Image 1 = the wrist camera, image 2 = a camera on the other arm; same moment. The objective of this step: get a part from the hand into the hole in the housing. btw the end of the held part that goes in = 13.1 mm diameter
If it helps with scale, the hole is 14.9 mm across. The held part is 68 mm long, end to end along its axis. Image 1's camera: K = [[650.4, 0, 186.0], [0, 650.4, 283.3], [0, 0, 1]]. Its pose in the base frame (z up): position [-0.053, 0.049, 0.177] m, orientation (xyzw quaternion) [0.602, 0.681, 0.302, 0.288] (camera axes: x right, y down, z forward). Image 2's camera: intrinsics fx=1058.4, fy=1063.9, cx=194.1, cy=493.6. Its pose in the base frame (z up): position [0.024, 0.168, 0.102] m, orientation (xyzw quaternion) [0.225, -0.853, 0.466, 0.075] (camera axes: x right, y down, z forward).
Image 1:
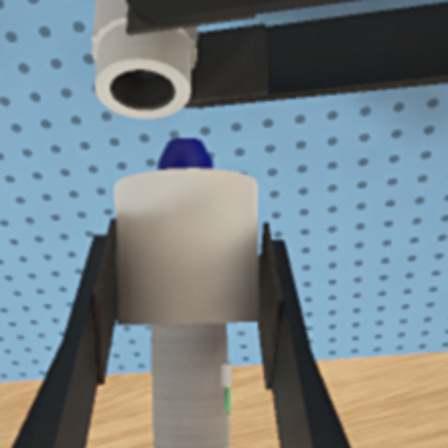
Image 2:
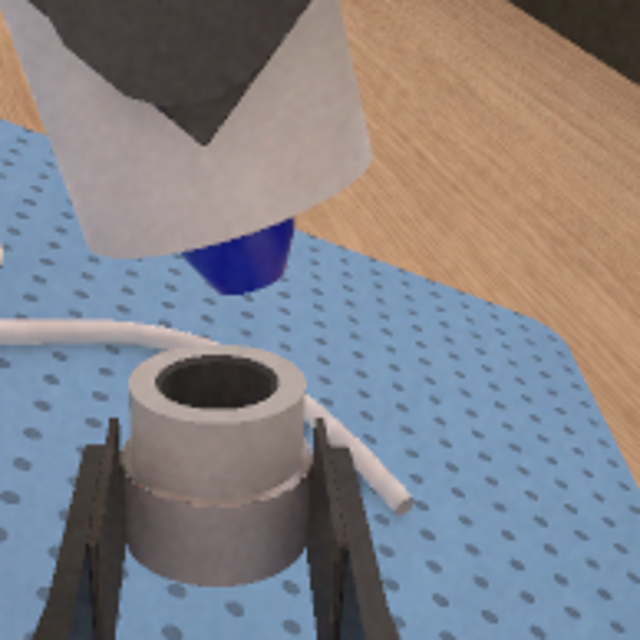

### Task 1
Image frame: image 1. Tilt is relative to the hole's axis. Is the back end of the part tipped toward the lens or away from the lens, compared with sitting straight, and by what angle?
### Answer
Away from the lens, 17°
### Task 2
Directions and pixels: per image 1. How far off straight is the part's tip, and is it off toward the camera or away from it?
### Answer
17°, toward the camera
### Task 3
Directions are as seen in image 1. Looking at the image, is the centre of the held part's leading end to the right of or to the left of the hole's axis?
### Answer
Right
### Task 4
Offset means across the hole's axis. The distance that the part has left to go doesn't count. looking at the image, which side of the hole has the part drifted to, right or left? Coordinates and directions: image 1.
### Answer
right
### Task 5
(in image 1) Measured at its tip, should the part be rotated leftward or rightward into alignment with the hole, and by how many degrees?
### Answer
Rightward, 3°
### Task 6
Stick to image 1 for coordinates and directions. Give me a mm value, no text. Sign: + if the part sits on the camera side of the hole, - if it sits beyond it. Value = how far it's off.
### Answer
6.6
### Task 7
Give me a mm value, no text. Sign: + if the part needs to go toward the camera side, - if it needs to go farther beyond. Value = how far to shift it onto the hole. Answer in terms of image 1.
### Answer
-6.6
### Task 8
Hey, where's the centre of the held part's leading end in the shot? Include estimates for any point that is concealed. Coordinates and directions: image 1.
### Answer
[184, 142]
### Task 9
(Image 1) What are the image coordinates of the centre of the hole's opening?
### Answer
[142, 91]
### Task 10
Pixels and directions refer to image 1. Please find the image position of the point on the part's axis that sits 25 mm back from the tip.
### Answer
[187, 251]
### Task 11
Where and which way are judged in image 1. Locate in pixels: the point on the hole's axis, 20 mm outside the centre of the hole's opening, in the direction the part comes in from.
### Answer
[139, 161]
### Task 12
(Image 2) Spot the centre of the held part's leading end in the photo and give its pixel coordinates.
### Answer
[250, 279]
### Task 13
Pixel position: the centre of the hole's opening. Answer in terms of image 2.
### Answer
[217, 381]
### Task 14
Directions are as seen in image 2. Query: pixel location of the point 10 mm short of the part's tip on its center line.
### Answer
[226, 194]
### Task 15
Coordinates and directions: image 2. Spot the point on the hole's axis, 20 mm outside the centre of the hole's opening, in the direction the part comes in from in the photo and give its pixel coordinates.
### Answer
[218, 232]
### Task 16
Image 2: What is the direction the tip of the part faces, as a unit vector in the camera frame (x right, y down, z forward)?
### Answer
[0.29, 0.82, 0.48]
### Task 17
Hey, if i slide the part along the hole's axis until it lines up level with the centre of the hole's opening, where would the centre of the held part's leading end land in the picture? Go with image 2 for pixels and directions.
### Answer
[247, 423]
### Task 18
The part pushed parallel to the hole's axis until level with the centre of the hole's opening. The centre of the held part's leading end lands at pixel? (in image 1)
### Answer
[186, 75]
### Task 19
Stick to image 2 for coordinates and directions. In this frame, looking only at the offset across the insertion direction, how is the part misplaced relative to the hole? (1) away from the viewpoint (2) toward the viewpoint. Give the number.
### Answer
2
